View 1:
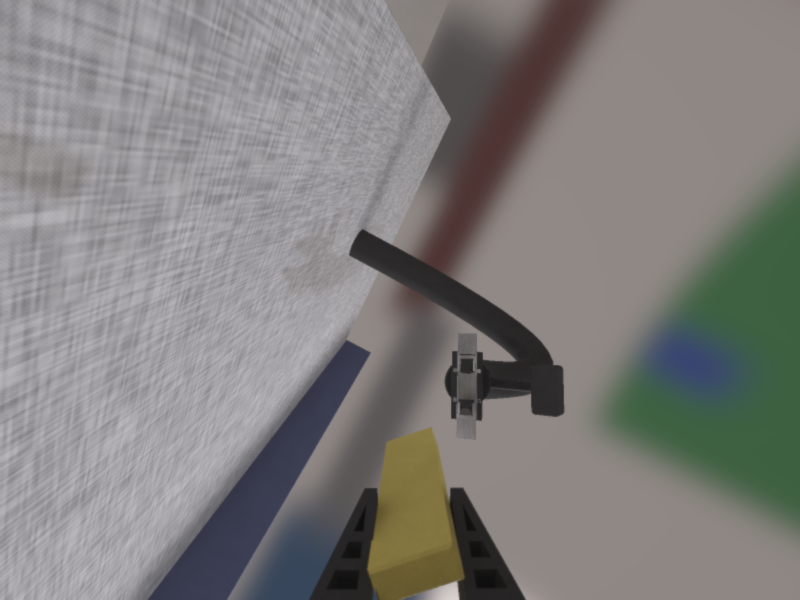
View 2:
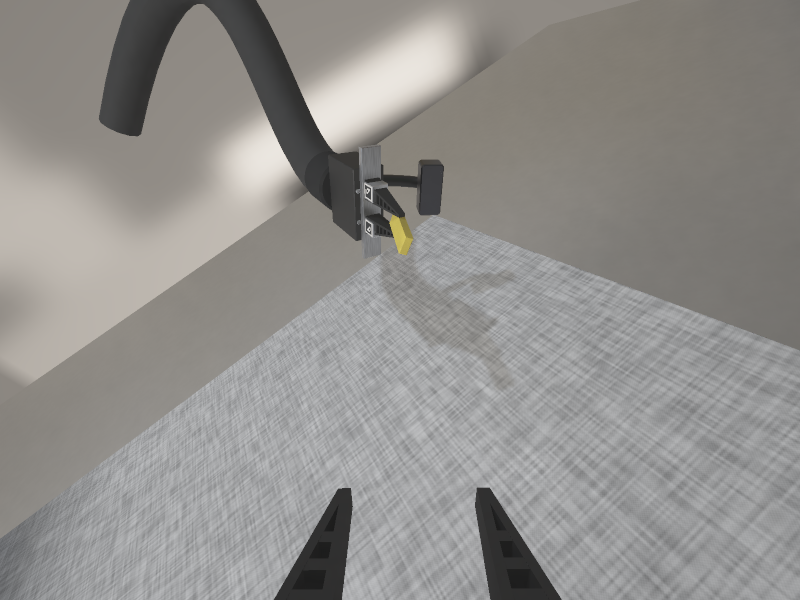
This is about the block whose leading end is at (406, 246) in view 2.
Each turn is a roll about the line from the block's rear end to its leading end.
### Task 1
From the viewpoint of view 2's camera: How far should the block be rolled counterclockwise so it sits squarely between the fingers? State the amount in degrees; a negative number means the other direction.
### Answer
18
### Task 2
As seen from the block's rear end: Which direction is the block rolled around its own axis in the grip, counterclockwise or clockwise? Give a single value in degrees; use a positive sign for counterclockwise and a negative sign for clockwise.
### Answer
18
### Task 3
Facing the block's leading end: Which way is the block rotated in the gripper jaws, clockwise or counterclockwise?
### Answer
clockwise
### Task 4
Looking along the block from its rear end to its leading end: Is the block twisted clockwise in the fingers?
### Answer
no
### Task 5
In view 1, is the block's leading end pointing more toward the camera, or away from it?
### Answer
away
